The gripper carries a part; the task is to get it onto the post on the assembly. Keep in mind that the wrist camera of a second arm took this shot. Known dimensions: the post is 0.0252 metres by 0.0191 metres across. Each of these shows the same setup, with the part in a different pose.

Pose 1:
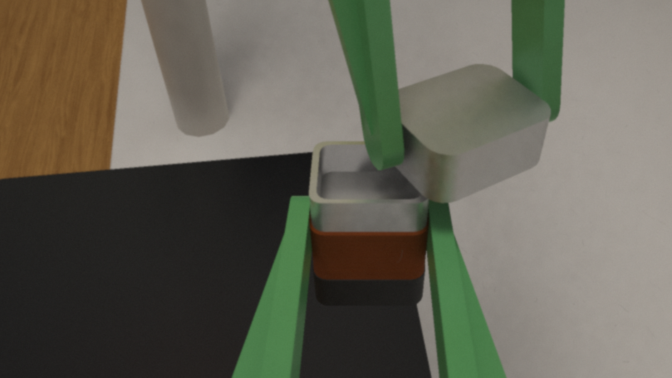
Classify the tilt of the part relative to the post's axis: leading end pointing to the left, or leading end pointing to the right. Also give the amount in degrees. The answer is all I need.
0°
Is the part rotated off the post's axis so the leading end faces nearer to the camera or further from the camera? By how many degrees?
Nearer, 3°
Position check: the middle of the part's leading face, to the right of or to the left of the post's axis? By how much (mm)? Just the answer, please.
Right, 19.5 mm
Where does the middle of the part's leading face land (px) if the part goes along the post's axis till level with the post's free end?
[459, 158]

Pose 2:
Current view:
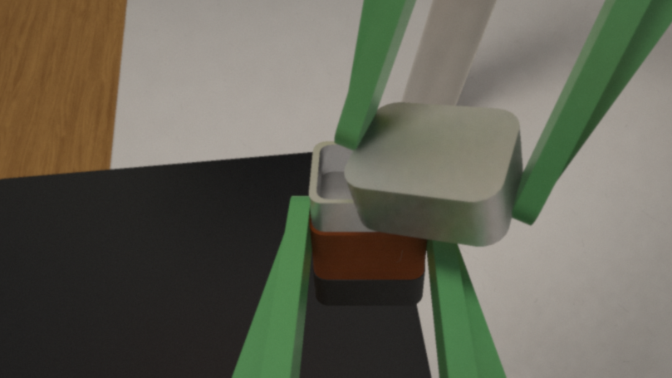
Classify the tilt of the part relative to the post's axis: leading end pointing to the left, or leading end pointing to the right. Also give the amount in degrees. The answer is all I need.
Right, 12°
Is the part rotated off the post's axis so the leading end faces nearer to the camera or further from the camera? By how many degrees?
Further, 2°
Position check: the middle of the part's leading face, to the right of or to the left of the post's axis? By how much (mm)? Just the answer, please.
Right, 15.2 mm
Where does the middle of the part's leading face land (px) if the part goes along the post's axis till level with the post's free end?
[439, 205]

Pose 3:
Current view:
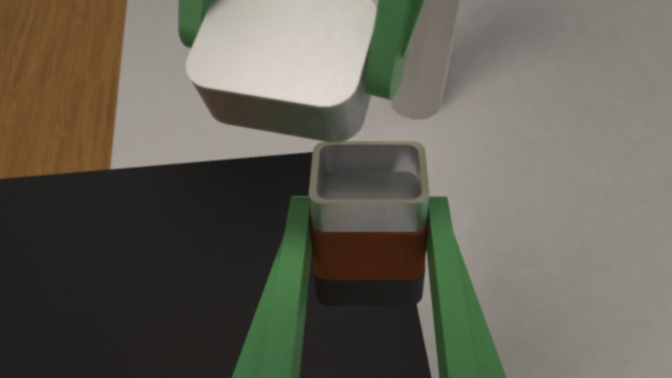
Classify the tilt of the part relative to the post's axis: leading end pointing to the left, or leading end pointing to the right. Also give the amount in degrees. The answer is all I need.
Right, 6°
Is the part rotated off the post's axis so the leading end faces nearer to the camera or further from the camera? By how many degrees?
Further, 20°
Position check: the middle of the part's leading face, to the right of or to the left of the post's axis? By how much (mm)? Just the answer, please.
Left, 13.9 mm
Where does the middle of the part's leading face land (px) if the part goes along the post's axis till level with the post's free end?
[304, 172]

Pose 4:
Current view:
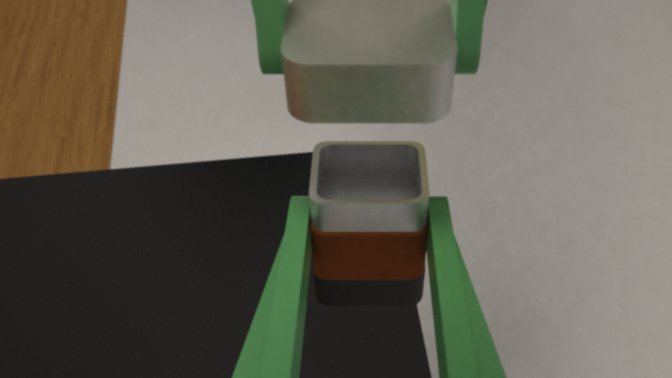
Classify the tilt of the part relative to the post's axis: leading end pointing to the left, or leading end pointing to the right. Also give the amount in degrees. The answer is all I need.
0°
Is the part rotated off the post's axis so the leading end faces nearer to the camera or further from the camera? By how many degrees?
0°
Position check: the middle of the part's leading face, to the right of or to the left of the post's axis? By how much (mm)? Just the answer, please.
0.0 mm
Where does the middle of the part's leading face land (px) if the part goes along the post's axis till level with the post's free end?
[369, 170]

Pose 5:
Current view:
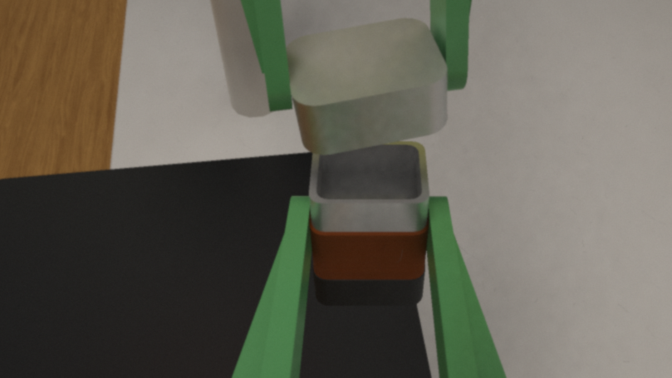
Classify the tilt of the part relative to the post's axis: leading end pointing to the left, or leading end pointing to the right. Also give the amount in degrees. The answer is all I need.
Right, 5°
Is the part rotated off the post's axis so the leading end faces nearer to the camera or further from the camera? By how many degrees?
Further, 1°
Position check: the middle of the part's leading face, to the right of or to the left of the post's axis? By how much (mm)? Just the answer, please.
Left, 0.1 mm
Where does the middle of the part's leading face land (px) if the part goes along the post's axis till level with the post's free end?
[368, 150]
